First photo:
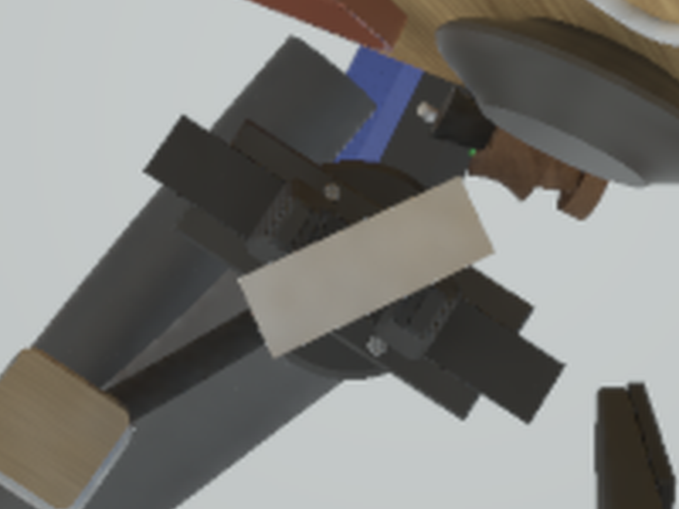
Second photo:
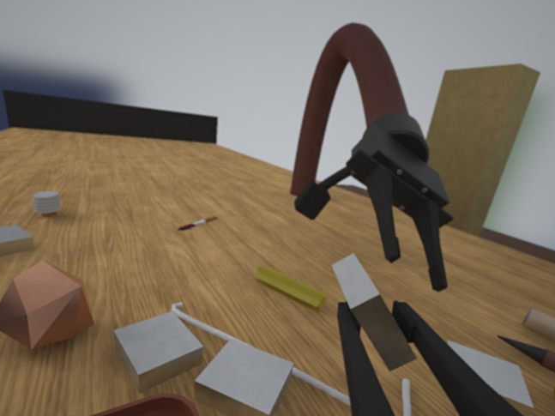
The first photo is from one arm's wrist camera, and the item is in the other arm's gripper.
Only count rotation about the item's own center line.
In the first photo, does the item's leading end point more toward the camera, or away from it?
toward
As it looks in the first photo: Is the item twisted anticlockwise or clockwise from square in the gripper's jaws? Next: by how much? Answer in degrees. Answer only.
32° clockwise
